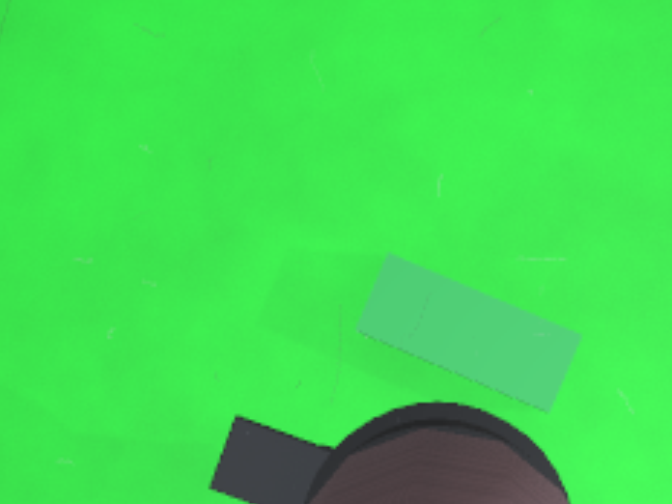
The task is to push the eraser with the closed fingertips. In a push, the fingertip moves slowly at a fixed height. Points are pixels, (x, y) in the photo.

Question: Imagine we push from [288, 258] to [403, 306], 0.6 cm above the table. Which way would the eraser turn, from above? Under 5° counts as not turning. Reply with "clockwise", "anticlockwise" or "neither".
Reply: neither

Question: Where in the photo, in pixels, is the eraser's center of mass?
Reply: [468, 333]

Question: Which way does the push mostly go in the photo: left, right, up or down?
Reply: right
